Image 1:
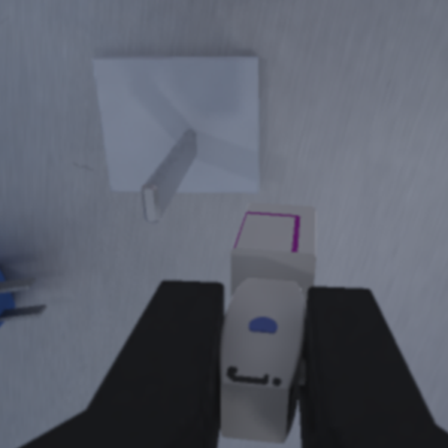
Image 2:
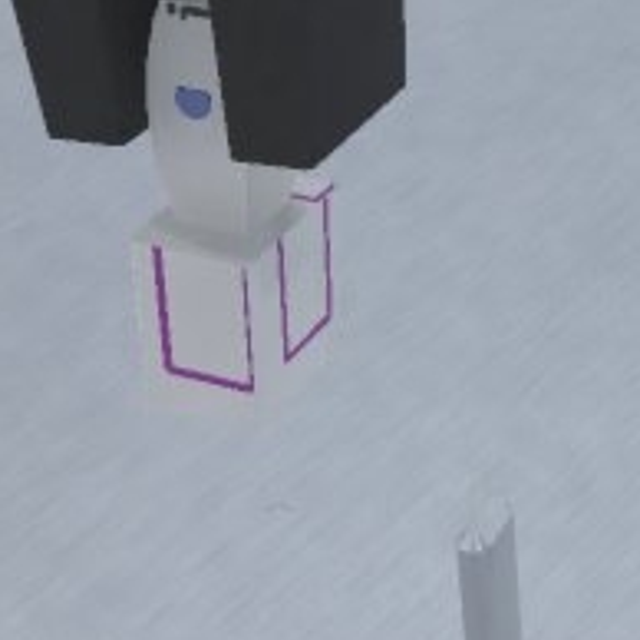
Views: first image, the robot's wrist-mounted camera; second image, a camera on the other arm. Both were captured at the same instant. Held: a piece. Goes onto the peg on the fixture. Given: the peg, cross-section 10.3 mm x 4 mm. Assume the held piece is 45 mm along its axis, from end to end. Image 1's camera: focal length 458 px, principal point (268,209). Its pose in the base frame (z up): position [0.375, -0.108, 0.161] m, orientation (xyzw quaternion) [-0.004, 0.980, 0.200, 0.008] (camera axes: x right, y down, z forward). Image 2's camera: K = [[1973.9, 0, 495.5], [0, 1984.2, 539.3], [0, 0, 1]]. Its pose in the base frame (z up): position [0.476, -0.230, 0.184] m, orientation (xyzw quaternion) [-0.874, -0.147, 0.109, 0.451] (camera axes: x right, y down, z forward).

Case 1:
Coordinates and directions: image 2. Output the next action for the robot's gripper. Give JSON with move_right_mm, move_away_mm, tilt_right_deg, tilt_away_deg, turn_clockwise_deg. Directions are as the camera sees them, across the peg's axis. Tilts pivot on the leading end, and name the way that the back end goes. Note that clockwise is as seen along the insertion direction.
{"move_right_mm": 24.4, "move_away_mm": -18.8, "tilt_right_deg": -4, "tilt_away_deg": 2, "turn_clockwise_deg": -2}
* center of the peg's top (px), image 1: (150,205)
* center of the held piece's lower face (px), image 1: (279,247)
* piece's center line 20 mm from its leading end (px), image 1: (271,300)
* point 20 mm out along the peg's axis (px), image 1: (123,245)
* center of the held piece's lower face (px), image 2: (246,375)
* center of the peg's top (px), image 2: (484,517)
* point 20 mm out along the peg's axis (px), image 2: (472,357)
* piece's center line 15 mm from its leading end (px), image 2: (238,257)
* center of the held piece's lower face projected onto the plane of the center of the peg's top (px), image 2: (258,452)
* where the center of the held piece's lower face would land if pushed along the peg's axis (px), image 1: (279,227)
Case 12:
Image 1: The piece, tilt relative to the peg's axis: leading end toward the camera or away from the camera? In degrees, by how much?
1° toward
